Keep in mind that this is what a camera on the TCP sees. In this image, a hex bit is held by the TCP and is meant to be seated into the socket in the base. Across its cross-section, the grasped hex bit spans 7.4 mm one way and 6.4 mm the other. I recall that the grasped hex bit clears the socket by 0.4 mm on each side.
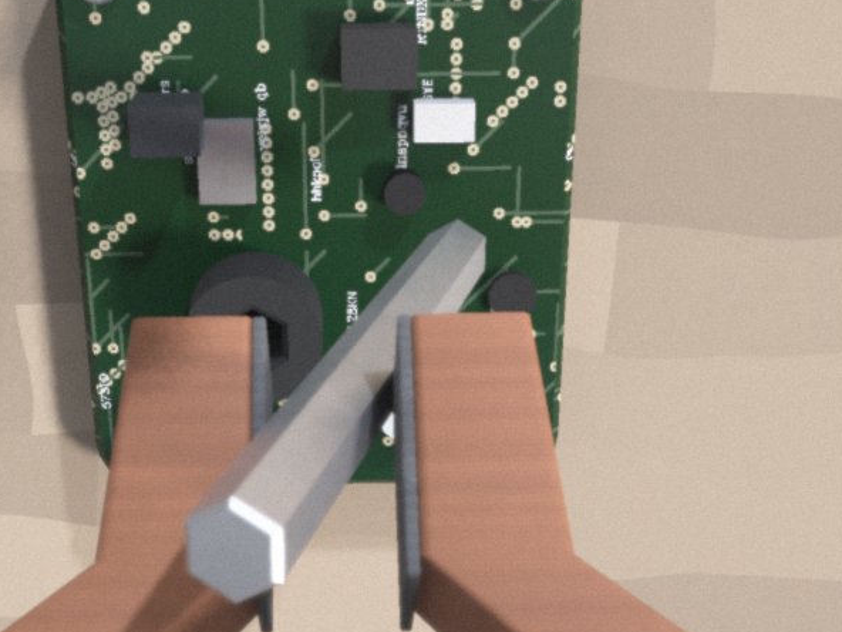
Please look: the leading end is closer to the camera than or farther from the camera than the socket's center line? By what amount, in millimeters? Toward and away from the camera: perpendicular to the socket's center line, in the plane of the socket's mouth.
Closer, 13.1 mm
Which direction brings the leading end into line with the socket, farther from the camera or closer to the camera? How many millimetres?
Farther, 13.1 mm
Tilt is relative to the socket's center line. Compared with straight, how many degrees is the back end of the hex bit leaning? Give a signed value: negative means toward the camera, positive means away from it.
-5°
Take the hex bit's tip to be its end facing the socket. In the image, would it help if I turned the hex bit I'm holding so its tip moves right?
No
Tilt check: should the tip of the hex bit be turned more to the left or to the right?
left
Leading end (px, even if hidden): x=457, y=250
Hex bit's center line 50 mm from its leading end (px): x=354, y=388
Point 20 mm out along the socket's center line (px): x=245, y=407
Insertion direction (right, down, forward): [-0.02, -0.43, 0.90]
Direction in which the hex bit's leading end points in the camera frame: [0.23, -0.36, 0.91]
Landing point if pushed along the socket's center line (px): x=451, y=228
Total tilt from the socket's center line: 15°
